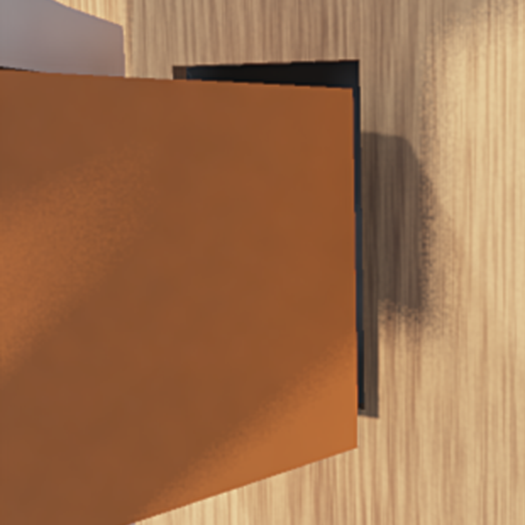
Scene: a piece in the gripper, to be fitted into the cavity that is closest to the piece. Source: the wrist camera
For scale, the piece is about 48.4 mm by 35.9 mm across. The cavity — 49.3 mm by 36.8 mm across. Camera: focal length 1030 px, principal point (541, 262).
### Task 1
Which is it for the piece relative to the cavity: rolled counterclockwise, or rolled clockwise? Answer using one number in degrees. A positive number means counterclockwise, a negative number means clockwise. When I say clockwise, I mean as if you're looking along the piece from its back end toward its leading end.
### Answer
0

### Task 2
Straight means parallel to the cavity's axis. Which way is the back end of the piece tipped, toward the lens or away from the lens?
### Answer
Away from the lens

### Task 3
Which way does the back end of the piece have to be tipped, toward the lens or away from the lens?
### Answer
Toward the lens

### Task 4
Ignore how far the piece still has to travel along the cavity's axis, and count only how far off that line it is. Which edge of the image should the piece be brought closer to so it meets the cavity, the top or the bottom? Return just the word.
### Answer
top

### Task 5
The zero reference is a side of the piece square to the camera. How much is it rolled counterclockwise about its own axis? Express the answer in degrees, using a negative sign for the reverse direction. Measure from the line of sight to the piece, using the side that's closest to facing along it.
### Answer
-9

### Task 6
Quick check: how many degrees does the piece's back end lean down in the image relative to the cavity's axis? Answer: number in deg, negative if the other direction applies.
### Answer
-1

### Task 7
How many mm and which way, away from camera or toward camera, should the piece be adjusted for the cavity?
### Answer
3.3 mm away from the camera.
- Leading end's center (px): (270, 261)
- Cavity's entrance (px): (264, 231)
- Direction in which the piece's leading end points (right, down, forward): [0.57, -0.10, 0.81]
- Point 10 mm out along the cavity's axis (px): (213, 236)
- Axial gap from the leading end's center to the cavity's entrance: 3.0 mm
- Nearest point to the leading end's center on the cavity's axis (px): (249, 232)
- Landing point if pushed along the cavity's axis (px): (285, 259)
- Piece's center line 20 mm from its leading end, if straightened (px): (158, 277)
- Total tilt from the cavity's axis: 6 degrees
